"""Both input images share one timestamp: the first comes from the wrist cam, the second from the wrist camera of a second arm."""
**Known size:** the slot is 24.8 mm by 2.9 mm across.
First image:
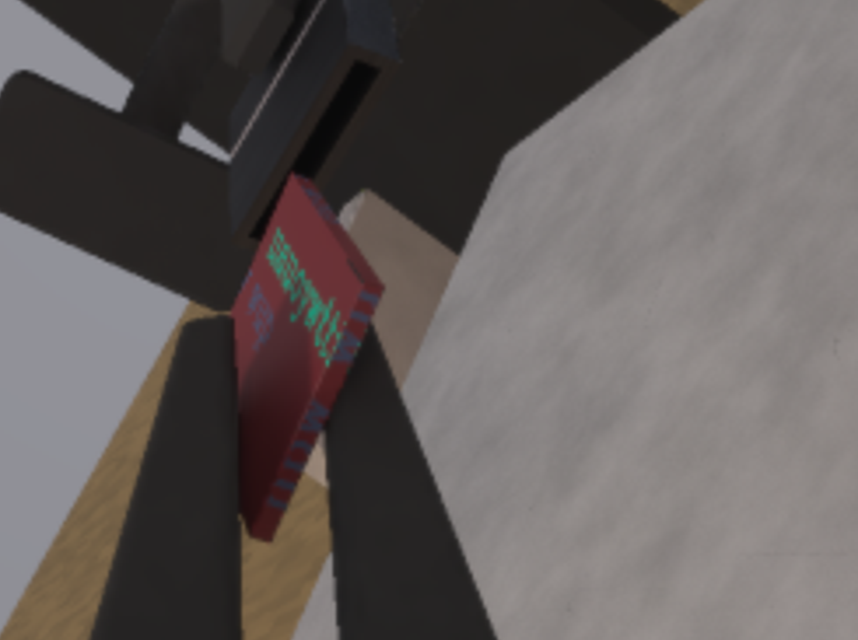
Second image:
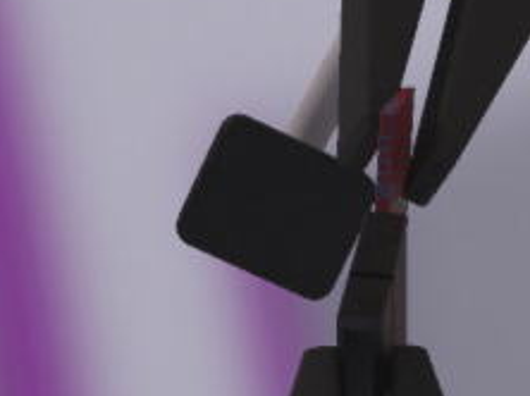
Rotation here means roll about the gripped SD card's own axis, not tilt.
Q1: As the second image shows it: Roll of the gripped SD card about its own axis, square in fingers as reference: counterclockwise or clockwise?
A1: Counterclockwise

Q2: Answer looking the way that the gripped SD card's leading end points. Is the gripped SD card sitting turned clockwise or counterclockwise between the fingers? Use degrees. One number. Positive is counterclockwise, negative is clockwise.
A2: -26

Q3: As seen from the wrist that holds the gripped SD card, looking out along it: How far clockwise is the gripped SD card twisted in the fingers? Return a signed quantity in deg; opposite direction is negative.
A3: 26
